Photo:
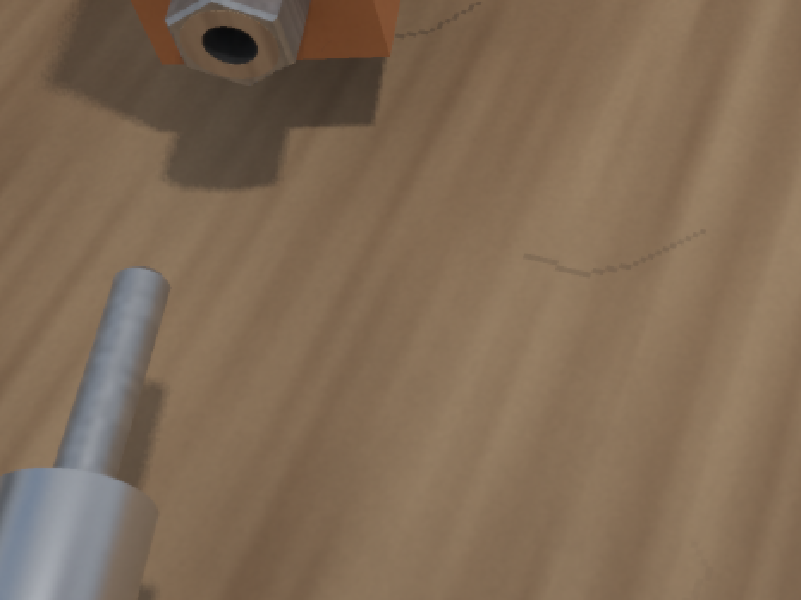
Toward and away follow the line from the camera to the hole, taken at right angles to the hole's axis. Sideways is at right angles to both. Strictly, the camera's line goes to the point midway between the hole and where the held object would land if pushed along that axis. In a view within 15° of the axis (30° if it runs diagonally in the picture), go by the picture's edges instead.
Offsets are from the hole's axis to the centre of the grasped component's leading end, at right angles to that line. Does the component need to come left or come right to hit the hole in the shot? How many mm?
Right, 1.1 mm
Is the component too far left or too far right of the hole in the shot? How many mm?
Left, 1.1 mm
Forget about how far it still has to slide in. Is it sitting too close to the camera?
No
